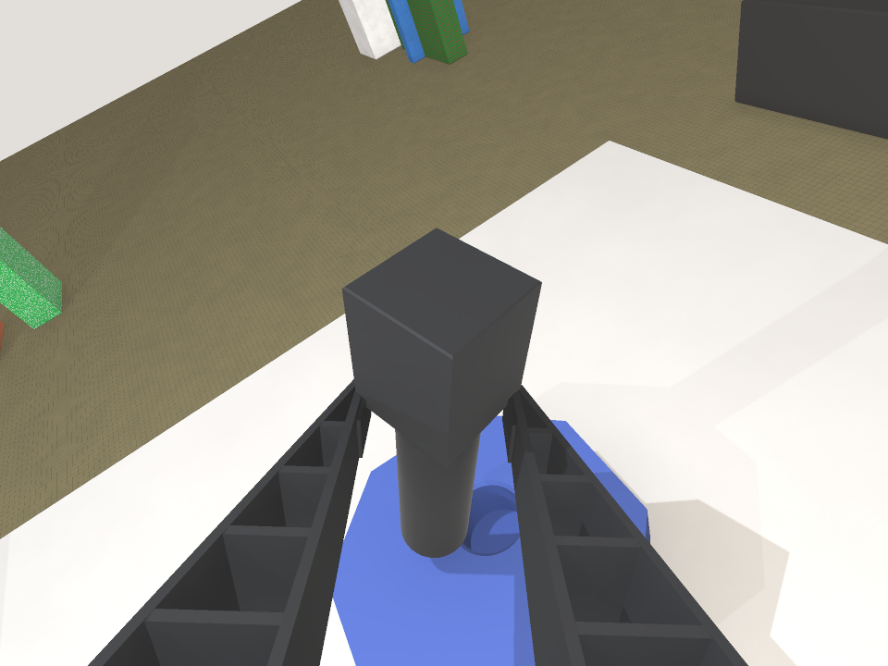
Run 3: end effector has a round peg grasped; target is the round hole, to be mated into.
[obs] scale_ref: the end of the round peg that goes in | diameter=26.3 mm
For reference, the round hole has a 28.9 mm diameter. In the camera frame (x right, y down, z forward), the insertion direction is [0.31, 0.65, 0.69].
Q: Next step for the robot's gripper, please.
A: Tilt the round peg's top 20° left, pivoting on its leading end. Move the round peg 19 mm right and 6 mm toward the top of the picture. Then slide it straight in.
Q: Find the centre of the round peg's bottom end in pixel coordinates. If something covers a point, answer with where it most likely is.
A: [434, 524]
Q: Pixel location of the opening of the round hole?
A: [487, 516]
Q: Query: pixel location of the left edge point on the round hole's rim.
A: [453, 521]
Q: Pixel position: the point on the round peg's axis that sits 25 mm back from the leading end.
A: [435, 492]
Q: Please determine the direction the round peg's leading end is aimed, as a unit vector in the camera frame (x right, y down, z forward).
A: [-0.03, 0.71, 0.71]
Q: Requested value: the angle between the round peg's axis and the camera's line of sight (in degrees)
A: 25
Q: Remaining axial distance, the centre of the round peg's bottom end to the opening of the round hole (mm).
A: 13 mm
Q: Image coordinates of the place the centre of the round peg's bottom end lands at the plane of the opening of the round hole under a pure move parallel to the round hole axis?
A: [444, 537]
